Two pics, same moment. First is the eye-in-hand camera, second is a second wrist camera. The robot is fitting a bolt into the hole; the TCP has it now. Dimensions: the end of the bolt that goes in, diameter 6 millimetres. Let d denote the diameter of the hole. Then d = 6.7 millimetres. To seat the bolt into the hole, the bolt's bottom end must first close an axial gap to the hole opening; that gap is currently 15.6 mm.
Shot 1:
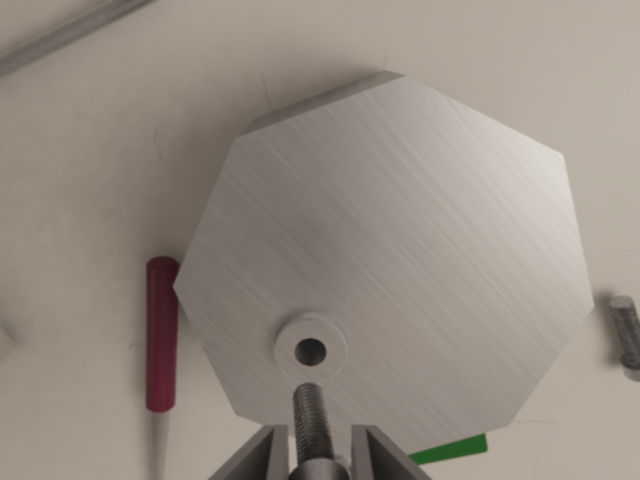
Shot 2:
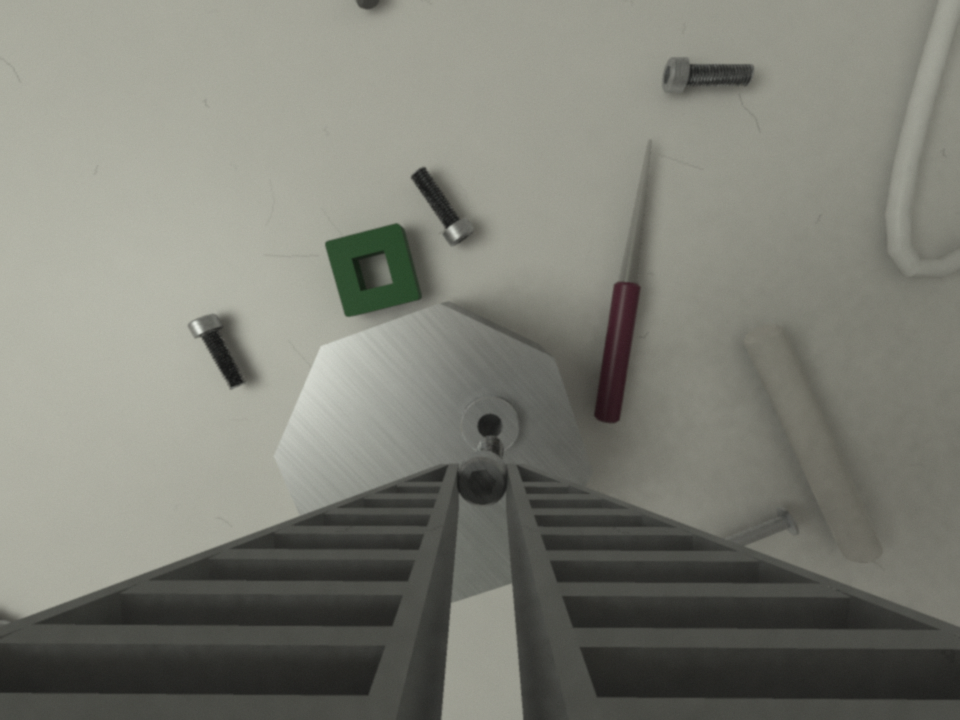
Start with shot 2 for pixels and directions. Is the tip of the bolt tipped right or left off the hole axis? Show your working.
Tip at (491, 447)
20 mm back along its center line: (483, 475)
If it were straight, that would be at (493, 481)
The difference has a component of 9.1 px left
At about 5.29 px/mm, that's 9.1 / 5.29 = 1.7 mm
Its rear end leans asin(1.7 / 20) = 5° that way, so its tip points right
So: Right
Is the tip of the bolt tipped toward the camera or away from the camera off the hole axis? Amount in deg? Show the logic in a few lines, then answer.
If it were straight, the bolt would be seen about 18° from end-on
It's seen about 15° from end-on
Its rear end leans 18 - 15 = 3° toward the camera, so its tip points away from the camera
So: Away, 3°
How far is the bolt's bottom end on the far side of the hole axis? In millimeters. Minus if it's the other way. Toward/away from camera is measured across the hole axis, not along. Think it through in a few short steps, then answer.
Shot 2: tip at (491, 447), hole at (490, 426)
Shot 1: tip at (308, 394), hole at (310, 352)
Let g be the gap along the axis, d the offset away from shot 2's camera, and s the offset to the right in shot 2
s ≈ 0.0 mm
In shot 2 it looks 5.0 mm out along the axis: 0.27 g + 0.96 d = 5.0
In shot 1 it looks 7.4 mm out along the axis: 0.52 g - 0.85 d + 0.08 s = 7.4
Solving: g = 15.6 mm, d = 0.8 mm
So: 0.8
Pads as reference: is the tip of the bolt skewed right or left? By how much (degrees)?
Right, 5°
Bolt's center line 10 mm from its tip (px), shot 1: (313, 434)
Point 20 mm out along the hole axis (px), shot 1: (308, 413)
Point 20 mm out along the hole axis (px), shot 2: (491, 450)
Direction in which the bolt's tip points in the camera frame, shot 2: [0.10, -0.08, 0.99]
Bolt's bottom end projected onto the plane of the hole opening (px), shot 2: (490, 428)
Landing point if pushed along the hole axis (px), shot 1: (310, 349)
